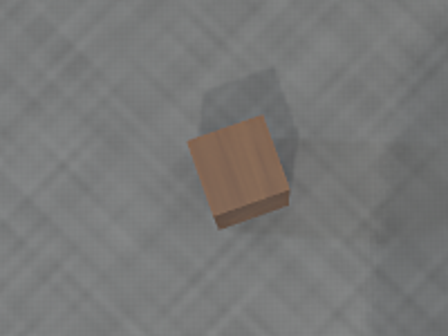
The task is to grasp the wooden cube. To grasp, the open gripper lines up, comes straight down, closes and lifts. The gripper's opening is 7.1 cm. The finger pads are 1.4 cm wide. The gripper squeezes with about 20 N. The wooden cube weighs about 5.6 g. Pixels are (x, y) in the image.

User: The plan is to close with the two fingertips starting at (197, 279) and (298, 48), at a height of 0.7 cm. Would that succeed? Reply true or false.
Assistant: true
